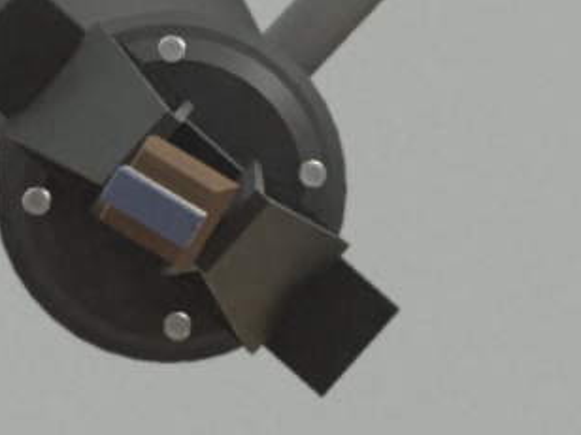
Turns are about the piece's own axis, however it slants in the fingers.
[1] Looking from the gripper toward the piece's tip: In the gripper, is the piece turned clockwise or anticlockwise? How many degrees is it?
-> 10.6° clockwise
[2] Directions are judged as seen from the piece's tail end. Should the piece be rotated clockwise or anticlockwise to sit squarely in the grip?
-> anticlockwise
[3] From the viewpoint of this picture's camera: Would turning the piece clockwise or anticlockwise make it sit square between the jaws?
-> clockwise
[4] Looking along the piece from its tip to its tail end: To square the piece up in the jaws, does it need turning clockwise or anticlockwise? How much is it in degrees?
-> 10.6° clockwise
